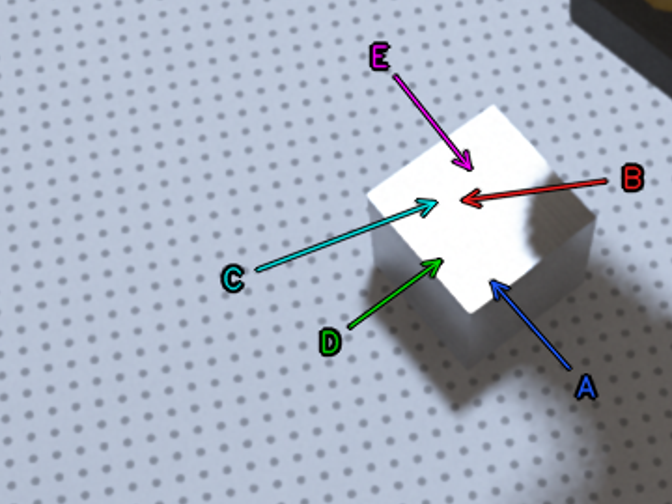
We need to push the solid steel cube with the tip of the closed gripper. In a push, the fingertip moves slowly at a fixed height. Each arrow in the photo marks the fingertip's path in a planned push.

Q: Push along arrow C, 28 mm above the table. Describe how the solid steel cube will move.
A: It slides, and turns clockwise by about 25° (seen from above).

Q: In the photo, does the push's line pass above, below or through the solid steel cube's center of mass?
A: Above it

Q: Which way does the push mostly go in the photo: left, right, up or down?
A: right

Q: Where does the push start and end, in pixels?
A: From (257, 270) to (434, 202)
